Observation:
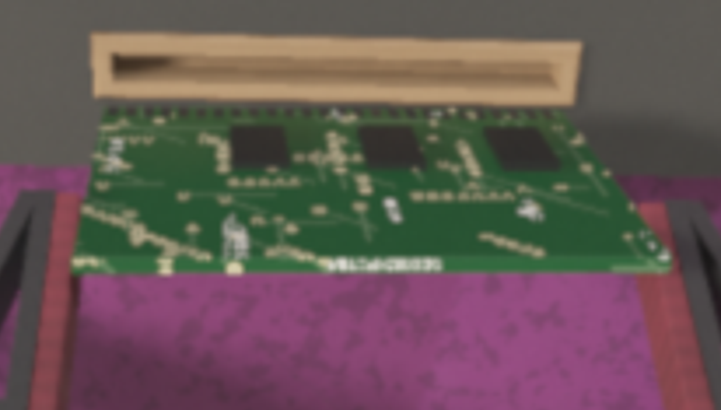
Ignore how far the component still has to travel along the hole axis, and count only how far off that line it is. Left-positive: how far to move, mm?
-1 mm
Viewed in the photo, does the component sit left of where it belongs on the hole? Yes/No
Yes
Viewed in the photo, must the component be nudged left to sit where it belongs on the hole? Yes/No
No
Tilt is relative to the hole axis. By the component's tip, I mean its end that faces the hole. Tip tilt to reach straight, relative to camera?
4° toward the camera.
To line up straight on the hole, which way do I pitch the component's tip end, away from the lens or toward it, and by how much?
Toward the lens, 4°
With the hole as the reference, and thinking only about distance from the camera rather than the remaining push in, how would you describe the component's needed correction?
Closer to the camera
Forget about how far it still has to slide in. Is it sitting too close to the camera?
No
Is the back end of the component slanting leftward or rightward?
It slants rightward.
